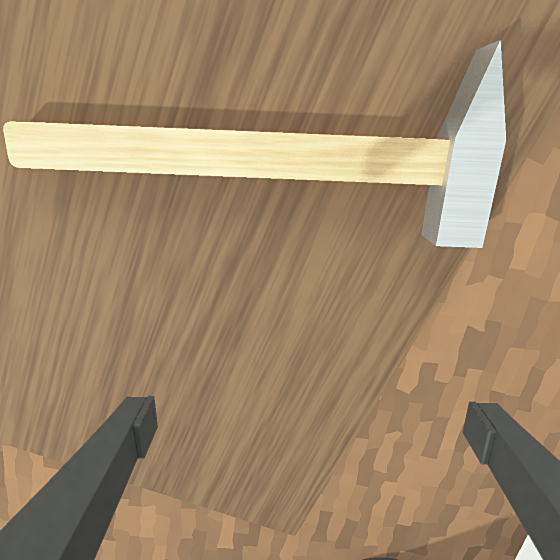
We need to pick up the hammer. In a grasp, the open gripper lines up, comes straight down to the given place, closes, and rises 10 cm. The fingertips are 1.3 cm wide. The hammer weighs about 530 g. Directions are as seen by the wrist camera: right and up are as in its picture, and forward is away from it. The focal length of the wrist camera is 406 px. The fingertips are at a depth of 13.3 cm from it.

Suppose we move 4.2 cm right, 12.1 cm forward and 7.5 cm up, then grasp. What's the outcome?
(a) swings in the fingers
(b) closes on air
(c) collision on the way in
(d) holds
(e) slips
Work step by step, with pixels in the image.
Open fingertips: (282, 228) and (444, 231)
Their height above the table: 0.5 cm
Way in: a finger hits the hammer at (457, 246).
Answer: c

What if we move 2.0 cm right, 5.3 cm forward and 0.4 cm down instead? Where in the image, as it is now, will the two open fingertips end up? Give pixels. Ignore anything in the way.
(235, 383) and (456, 387)

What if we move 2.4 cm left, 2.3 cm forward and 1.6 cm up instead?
(111, 349) and (374, 354)

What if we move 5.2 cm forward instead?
(191, 374) and (412, 378)

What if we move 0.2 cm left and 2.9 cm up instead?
(151, 323) and (459, 328)
